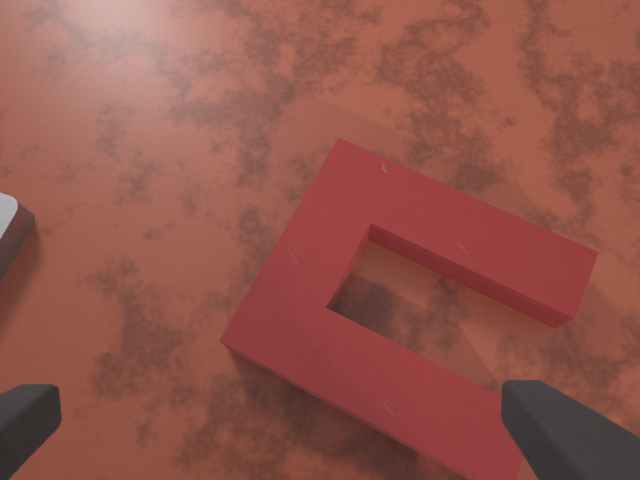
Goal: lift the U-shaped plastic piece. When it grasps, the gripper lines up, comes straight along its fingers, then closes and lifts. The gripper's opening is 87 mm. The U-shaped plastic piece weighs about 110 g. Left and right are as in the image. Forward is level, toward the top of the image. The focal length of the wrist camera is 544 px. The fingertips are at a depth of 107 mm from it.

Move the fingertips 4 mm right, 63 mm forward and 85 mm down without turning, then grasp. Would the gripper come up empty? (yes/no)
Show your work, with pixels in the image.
Open fingertips: (201, 249) and (427, 246)
Their height above the table: 10 mm
Way in: a finger hits the U-shaped plastic piece at (447, 258).
Answer: yes
